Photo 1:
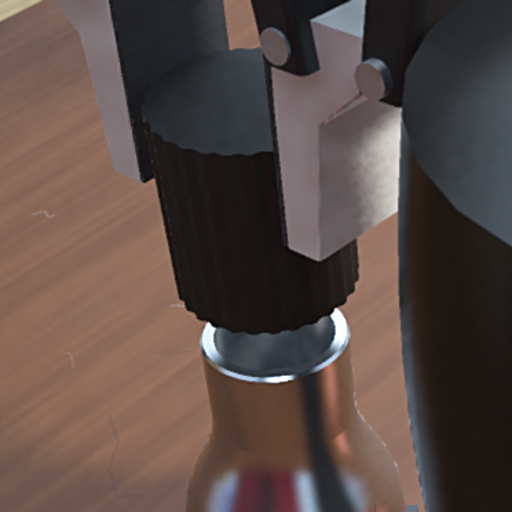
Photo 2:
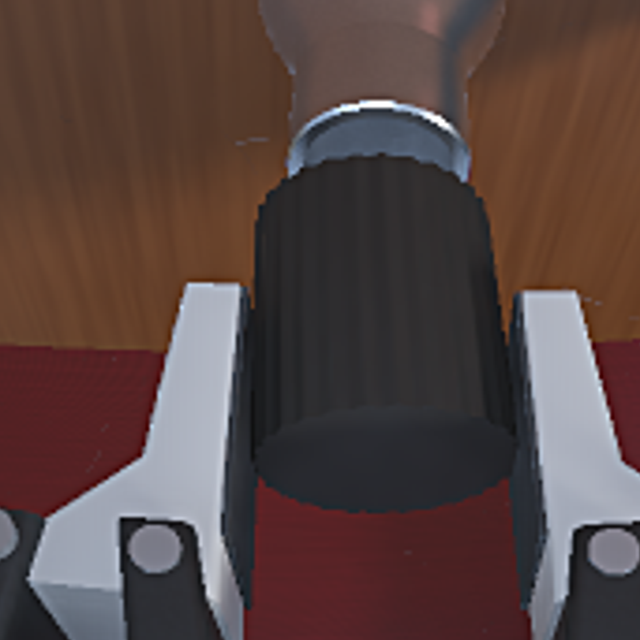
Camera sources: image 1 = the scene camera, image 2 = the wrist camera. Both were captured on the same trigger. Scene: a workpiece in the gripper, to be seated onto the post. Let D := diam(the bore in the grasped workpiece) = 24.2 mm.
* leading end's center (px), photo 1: x=268, y=275
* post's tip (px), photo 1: x=274, y=332
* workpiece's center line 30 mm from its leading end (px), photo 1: x=245, y=106
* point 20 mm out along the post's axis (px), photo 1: x=261, y=225
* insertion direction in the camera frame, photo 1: [-0.01, 0.76, 0.65]
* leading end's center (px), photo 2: x=372, y=227
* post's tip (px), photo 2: x=379, y=170
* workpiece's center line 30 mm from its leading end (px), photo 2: x=386, y=454
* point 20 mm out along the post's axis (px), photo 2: x=379, y=298
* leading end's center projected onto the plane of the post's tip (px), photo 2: x=372, y=165
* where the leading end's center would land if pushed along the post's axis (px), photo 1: x=275, y=328
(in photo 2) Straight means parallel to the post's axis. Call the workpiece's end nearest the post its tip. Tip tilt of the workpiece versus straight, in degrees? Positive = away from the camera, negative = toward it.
-3°
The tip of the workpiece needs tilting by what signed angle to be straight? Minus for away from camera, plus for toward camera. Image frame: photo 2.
-3°
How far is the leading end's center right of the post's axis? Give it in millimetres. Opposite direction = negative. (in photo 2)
-0.8
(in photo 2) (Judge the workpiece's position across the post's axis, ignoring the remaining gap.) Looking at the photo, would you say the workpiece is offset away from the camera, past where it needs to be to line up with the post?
No
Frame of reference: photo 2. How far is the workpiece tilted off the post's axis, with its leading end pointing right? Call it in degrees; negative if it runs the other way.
-2
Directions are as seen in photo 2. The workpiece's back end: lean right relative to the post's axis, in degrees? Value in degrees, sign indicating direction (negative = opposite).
2
